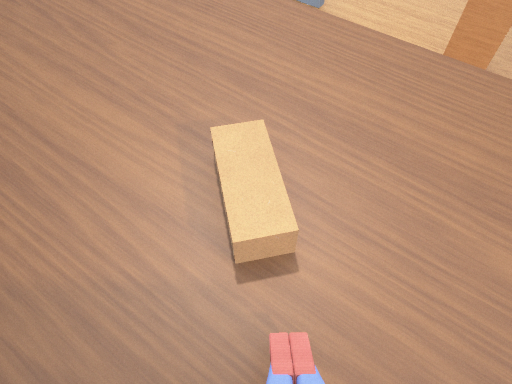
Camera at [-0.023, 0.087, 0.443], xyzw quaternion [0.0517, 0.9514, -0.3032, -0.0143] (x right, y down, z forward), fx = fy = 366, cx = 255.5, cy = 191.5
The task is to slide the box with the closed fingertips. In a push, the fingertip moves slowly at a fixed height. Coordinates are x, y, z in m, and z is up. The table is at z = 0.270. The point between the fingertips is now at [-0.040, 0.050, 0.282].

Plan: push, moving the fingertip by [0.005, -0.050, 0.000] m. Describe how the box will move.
It slides along with almost no turn.
